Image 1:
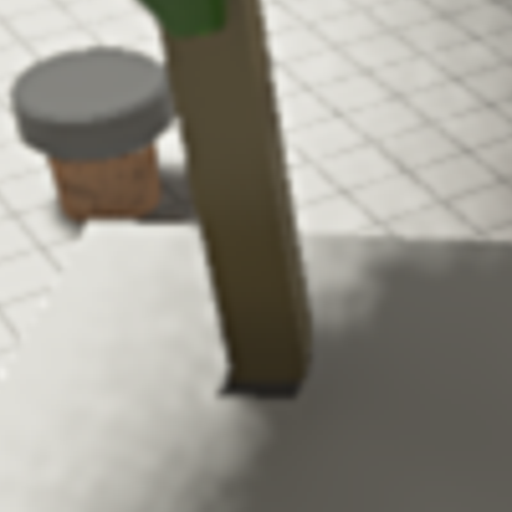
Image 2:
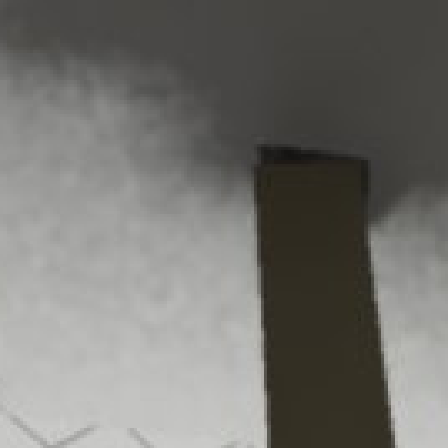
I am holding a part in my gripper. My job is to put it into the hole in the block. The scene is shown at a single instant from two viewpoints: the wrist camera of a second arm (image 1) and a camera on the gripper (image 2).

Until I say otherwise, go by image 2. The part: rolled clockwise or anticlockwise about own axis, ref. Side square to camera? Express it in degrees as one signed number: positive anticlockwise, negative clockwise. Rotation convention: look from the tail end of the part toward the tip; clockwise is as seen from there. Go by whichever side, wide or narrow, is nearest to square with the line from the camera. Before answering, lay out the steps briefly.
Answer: Across its tip, its midline runs from (264, 208) to (357, 204)
Square to the camera, that would run from (264, 207) to (357, 205)
So it's rolled about 1° anticlockwise
So: 1
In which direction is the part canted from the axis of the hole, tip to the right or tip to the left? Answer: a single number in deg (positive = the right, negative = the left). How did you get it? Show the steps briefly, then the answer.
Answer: Tip at (311, 206)
30 mm back along its center line: (331, 422)
If it were straight, that would be at (271, 421)
The difference has a component of 58.5 px to the right
At about 12.32 px/mm, that's 58.5 / 12.32 = 4.7 mm
Its tail end leans asin(4.7 / 30) = 9° that way, so its tip points to the left
So: -9
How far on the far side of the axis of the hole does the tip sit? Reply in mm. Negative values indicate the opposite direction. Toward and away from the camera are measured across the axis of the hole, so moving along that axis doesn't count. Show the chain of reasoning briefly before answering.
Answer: Image 2: tip at (311, 206), hole at (313, 200)
Image 1: tip at (273, 356), hole at (265, 373)
Let g be the gap along the axis, d the offset away from image 2's camera, and s the offset to the right in image 2
s ≈ -0.1 mm
In image 2 it looks 0.6 mm out along the axis: 0.58 g + 0.82 d = 0.6
In image 1 it looks 1.2 mm across the axis (right is positive): -0.9 d - 0.44 s = 1.2
Solving: g = 2.9 mm, d = -1.3 mm
So: -1.3
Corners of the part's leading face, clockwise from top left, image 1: (242, 333), (310, 332), (304, 380), (234, 381)
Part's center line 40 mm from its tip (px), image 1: (227, 107)
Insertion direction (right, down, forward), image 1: [0.01, 0.80, 0.61]
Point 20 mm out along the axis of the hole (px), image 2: (289, 333)
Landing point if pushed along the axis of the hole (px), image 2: (314, 189)
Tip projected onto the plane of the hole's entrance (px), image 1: (275, 374)
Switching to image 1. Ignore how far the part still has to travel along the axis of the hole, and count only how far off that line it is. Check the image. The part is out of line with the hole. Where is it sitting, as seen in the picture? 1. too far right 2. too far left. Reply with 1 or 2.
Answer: 1
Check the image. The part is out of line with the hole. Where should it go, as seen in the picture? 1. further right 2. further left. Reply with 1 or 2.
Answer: 2
